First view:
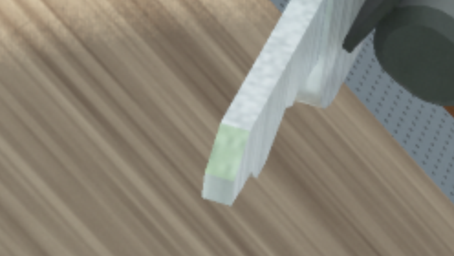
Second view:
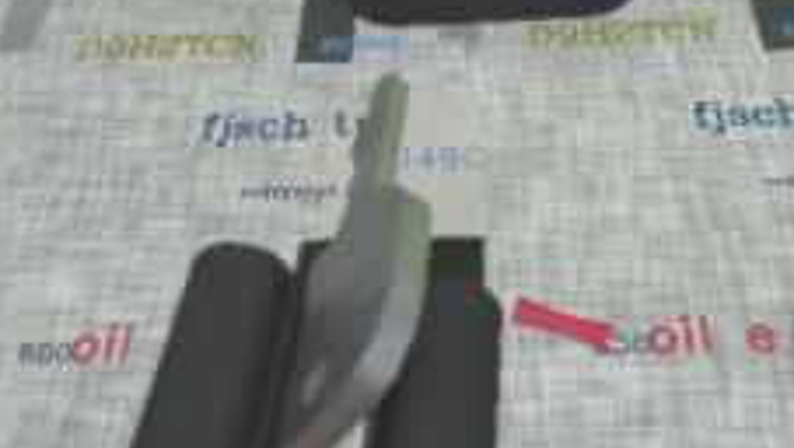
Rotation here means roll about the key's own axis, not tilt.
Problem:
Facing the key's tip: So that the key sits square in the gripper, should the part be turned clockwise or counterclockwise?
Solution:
clockwise
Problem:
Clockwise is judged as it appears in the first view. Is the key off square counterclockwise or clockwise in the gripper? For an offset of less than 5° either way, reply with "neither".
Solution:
counterclockwise
